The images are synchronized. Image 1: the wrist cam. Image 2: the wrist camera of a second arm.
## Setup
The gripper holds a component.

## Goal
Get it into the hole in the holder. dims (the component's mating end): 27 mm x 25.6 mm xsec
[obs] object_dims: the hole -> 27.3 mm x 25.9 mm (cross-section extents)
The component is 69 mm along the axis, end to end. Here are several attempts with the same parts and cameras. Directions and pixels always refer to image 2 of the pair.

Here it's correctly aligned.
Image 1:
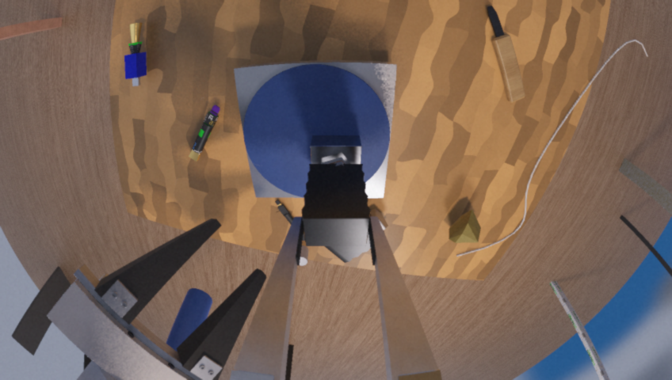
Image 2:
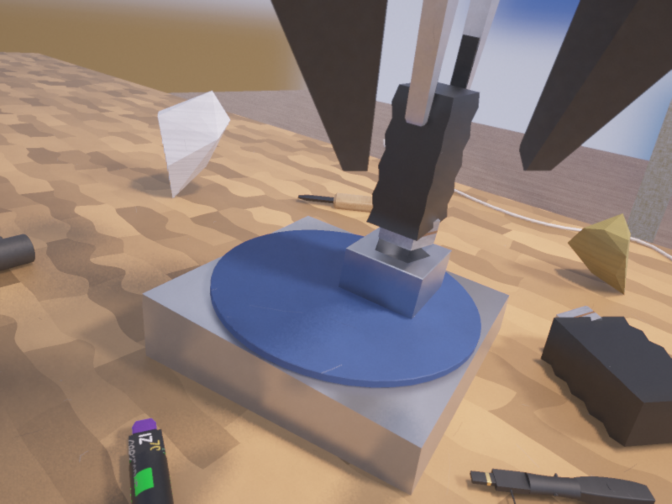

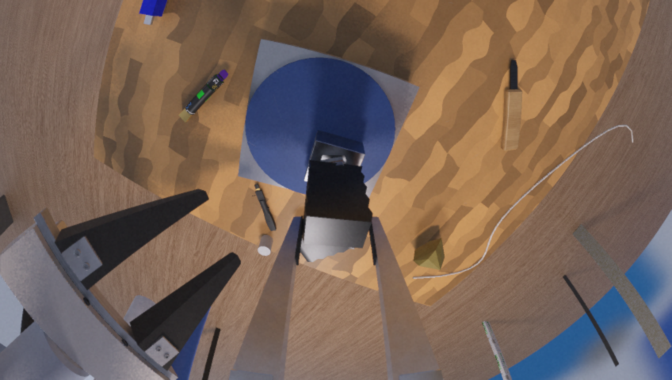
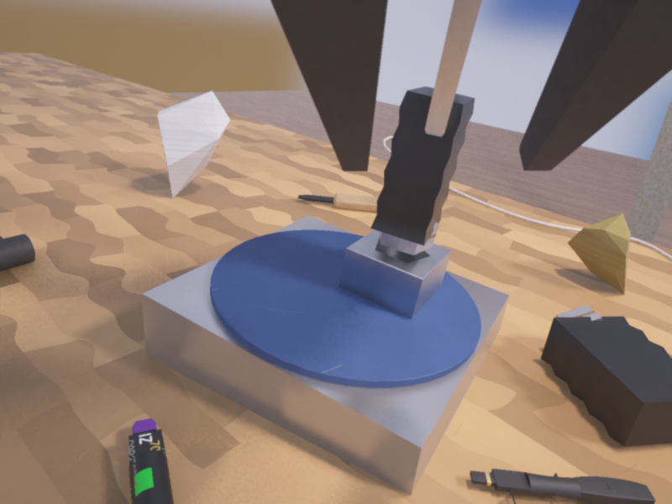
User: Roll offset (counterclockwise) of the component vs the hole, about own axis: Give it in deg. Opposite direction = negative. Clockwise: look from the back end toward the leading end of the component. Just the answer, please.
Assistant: 9
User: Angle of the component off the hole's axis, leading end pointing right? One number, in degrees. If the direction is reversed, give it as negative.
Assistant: -1
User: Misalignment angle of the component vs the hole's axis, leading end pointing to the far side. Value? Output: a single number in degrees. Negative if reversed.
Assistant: -2
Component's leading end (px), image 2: (402, 242)
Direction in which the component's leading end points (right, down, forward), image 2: [-0.19, 0.89, 0.42]
